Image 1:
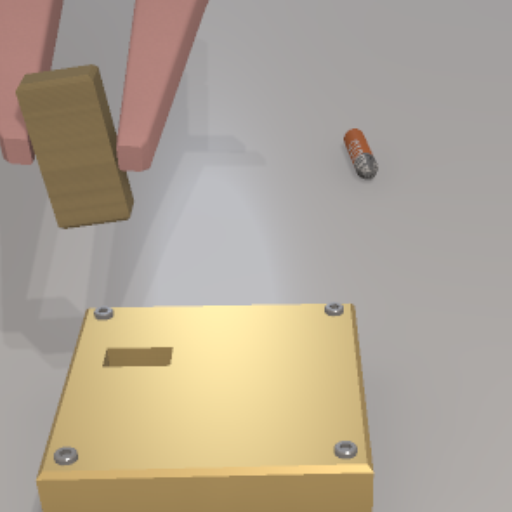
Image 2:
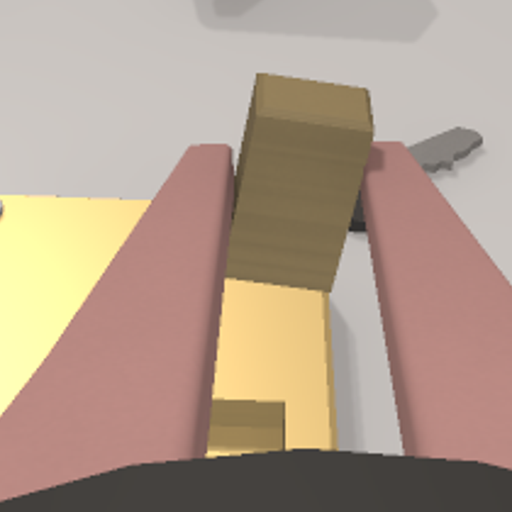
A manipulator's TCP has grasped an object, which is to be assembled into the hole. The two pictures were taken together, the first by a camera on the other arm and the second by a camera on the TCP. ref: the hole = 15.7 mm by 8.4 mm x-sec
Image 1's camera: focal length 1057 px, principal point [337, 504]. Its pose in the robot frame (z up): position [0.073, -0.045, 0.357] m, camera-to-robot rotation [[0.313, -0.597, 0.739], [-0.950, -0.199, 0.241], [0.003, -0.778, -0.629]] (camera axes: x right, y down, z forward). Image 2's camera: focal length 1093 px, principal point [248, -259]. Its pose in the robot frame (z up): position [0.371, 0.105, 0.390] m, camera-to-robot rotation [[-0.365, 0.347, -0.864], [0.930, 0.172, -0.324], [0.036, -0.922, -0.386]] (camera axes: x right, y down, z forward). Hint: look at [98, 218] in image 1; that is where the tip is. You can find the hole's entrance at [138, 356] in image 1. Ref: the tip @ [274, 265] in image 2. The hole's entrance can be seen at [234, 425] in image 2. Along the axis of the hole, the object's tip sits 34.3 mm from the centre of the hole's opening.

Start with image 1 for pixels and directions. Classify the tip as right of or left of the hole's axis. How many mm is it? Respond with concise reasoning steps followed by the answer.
Tip at [98, 218], hole at [138, 356]
Gap along the axis ≈ 34.3 mm
Pushed straight in, it lands at [118, 356]
Its miss has a component of 19.6 px left
Scale that way ≈ 4.31 px/mm
Offset = 19.6 / 4.31 = 4.5 mm
=> 4.5 mm left

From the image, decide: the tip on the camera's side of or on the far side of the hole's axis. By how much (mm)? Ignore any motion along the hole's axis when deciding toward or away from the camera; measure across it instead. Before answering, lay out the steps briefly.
Image 1: tip at [98, 218], hole at [138, 356]
Image 2: tip at [274, 265], hole at [234, 425]
Let g be the gap along the axis, d the offset away from image 1's camera, and s the offset to the right in image 1
s ≈ -4.5 mm
In image 1 it looks 30.2 mm out along the axis: 0.86 g + 0.51 d + 0.01 s = 30.2
In image 2 it looks 19.4 mm out along the axis: 0.58 g - 0.8 d - 0.16 s = 19.4
Solving: g = 34.3 mm, d = 1.5 mm
=> 1.5 mm to the far side

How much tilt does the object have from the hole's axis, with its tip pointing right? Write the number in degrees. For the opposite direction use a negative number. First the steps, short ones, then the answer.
Tip at [98, 218]
30 mm back along its center line: [56, 76]
If it were straight, that would be at [76, 74]
The difference has a component of 20.6 px left
At about 5.18 px/mm, that's 20.6 / 5.18 = 4.0 mm
Its back end leans asin(4.0 / 30) = 8° that way, so its tip points right
=> 8
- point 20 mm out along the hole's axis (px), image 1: [127, 279]
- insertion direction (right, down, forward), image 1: [0.00, 0.78, 0.63]
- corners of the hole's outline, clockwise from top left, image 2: [185, 397], [284, 401], [285, 454], [181, 450]
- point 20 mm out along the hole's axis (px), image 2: [238, 333]
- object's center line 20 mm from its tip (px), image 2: [301, 157]
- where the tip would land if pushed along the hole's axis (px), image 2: [264, 429]

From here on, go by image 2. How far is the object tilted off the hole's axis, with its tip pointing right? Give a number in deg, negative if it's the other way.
-8

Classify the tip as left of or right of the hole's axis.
right
